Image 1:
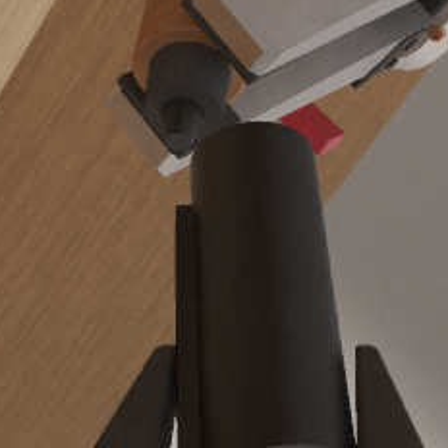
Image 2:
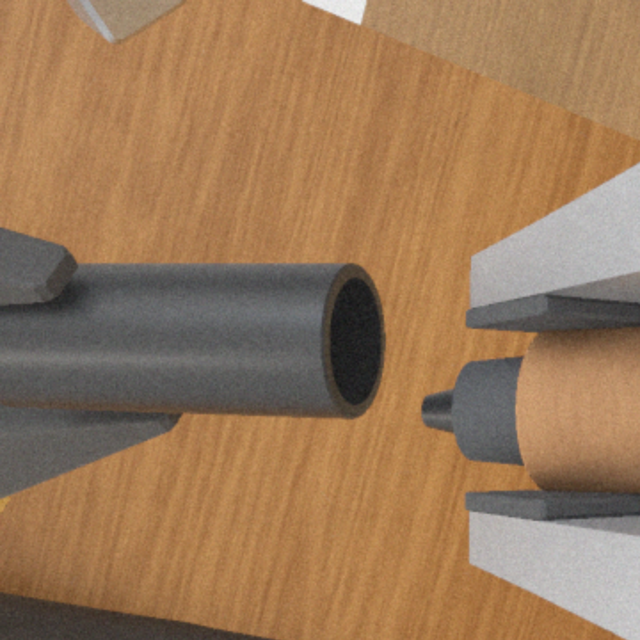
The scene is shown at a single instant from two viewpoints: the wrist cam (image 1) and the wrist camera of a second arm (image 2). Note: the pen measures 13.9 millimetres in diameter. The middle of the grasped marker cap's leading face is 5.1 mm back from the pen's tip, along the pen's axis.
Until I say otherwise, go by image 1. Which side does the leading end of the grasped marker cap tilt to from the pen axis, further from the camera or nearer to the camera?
Nearer

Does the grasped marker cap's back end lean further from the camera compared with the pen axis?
Yes

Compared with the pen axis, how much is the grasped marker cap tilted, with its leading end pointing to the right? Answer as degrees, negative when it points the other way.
-8

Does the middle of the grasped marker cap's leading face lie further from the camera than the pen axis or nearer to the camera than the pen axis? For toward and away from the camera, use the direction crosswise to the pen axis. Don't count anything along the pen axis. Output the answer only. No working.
Nearer

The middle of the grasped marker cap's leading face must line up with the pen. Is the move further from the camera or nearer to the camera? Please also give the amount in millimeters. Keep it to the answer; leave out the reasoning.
Further, 3 mm
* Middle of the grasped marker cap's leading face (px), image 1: (252, 161)
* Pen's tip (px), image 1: (177, 142)
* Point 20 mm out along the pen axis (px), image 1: (159, 247)
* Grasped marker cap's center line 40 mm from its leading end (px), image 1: (274, 420)
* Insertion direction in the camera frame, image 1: [0.00, -0.62, 0.79]
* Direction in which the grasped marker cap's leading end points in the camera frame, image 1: [-0.13, -0.66, 0.74]
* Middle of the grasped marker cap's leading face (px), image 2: (357, 341)
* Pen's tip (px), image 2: (428, 411)
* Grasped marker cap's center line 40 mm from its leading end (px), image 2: (67, 336)
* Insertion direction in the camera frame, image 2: [0.94, 0.00, -0.34]
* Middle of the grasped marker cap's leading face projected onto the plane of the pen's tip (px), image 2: (393, 340)
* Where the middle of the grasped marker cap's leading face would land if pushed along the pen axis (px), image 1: (255, 136)
